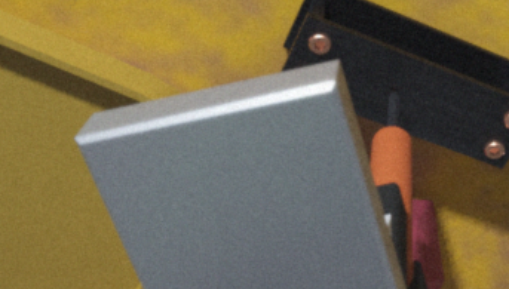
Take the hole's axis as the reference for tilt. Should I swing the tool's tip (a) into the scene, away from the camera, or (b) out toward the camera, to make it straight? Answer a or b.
b

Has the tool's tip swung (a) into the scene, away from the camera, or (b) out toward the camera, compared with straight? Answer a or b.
a

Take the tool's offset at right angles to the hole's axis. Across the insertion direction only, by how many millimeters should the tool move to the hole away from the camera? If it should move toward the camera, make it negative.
+1.2 mm

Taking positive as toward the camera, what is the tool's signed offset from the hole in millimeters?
+1.2 mm

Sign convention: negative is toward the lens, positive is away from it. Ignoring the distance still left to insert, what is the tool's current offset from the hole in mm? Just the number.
-1.2
